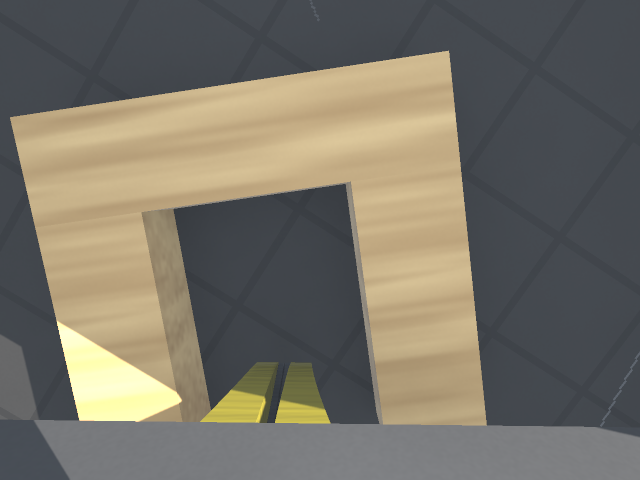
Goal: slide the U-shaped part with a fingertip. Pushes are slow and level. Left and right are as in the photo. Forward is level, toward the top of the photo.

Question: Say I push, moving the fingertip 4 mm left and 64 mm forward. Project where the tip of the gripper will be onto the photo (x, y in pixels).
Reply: (266, 142)

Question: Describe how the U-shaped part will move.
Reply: It slides along with almost no turn.

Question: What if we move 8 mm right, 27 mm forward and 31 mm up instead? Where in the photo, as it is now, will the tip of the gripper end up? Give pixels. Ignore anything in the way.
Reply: (309, 307)

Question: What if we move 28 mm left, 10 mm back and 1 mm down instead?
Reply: (191, 399)
